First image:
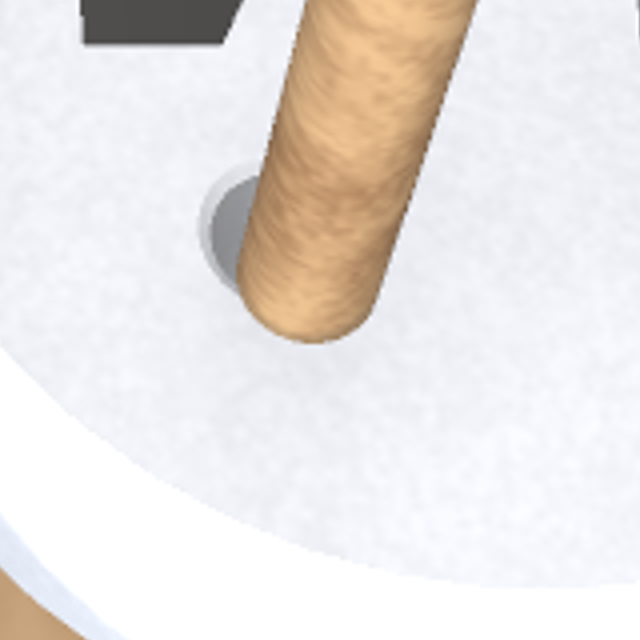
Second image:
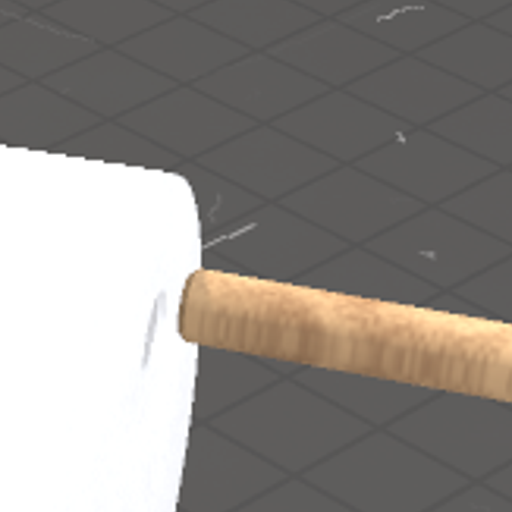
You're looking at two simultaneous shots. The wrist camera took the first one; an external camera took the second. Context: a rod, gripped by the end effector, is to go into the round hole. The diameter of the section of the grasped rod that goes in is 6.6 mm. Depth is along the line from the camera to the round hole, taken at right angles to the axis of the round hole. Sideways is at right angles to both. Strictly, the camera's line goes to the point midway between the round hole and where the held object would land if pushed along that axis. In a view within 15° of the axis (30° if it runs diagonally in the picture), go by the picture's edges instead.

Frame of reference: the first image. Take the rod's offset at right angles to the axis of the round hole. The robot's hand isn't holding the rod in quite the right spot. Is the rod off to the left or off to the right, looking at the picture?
It's off to the right.
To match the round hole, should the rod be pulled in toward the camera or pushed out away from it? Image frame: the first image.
Pushed out
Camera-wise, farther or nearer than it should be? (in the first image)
Nearer
